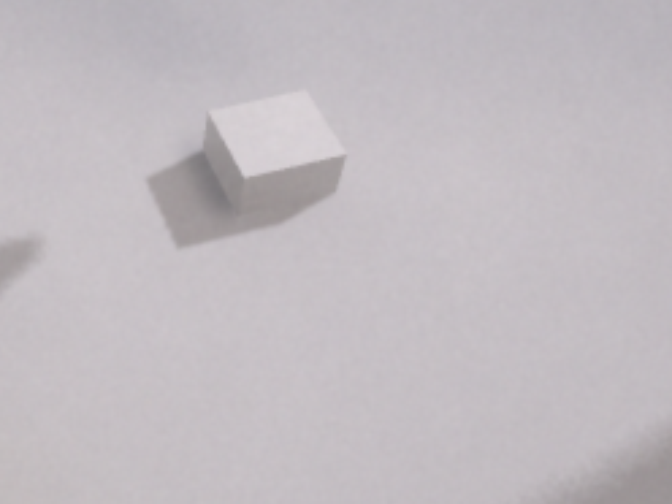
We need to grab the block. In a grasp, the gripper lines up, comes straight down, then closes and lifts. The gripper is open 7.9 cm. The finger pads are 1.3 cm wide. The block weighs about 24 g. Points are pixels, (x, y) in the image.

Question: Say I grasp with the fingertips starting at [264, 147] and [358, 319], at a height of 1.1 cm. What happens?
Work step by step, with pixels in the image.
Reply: Way in: a finger hits the block at [250, 130].
Answer: A finger hits the block on the way in.
